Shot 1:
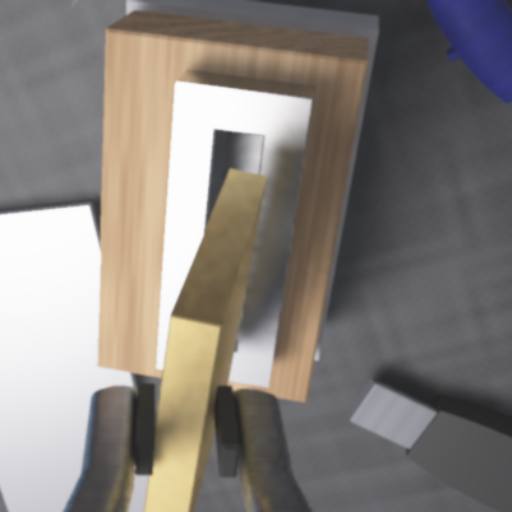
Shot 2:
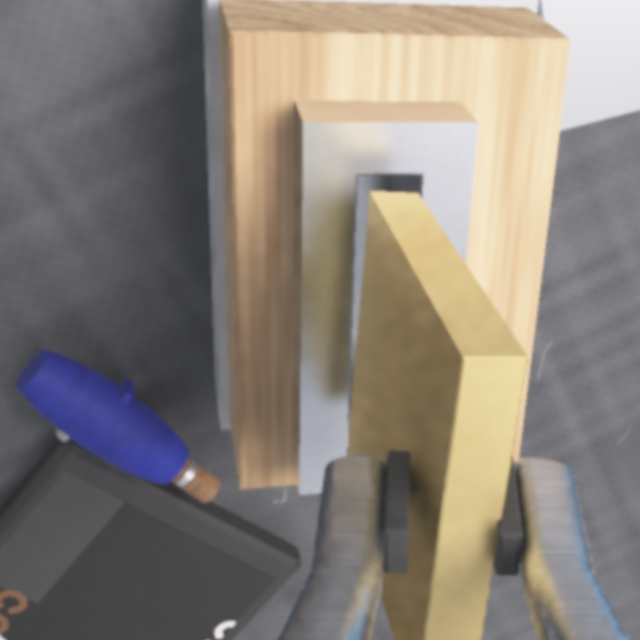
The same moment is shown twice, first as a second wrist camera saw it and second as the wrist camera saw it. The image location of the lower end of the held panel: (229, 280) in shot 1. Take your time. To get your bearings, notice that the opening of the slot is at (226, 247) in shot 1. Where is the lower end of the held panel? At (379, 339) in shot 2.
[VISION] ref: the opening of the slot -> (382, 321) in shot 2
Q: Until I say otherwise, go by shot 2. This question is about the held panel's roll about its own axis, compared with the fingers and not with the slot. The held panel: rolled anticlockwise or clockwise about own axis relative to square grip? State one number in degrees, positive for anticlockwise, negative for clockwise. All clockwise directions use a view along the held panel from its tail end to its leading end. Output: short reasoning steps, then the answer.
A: Across its leading end, its midline runs from (356, 339) to (401, 339)
Square in the fingers, that would run from (356, 341) to (401, 338)
So it's rolled about 4° clockwise
Answer: -4

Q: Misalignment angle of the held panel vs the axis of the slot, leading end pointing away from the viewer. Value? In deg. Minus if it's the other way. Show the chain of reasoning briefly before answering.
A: If it were straight, the held panel would be seen about 30° from end-on
It's seen about 28° from end-on
Its tail end leans 30 - 28 = 2° toward the viewer, so its leading end points away from the viewer
Answer: 2

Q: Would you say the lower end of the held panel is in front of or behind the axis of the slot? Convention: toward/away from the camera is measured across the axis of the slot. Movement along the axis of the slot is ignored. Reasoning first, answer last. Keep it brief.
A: Shot 2: leading end at (379, 339), slot at (382, 321)
Shot 1: leading end at (229, 280), slot at (226, 247)
Let g be the gap along the axis, d the offset away from shot 2's camera, and s the offset to the right in shot 2
s ≈ -1.3 mm
In shot 2 it looks 2.0 mm out along the axis: 0.49 g + 0.87 d + 0.01 s = 2.0
In shot 1 it looks 5.0 mm out along the axis: 0.43 g - 0.74 d + 0.51 s = 5.0
Solving: g = 8.7 mm, d = -2.6 mm
Answer: in front

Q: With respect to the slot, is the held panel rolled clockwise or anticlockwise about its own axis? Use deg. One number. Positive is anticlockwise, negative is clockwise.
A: -3

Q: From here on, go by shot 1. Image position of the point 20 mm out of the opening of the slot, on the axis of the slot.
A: (207, 298)

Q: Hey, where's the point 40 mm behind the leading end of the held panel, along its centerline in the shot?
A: (184, 423)

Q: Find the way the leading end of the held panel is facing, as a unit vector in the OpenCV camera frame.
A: [0.18, -0.52, 0.84]

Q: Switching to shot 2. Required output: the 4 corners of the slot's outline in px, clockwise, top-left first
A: (358, 176), (421, 175), (403, 447), (348, 451)

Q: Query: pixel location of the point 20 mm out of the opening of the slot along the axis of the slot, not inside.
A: (412, 394)

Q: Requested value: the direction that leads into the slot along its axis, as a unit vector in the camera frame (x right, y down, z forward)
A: [-0.25, -0.49, 0.84]

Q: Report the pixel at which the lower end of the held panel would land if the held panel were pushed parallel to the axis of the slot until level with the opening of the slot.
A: (367, 310)

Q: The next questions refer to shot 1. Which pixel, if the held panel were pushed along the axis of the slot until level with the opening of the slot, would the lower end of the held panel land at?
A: (237, 259)

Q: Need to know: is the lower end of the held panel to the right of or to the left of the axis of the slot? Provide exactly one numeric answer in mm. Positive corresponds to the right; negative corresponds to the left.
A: 2.5

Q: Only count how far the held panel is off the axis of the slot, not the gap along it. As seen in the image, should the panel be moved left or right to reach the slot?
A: Left
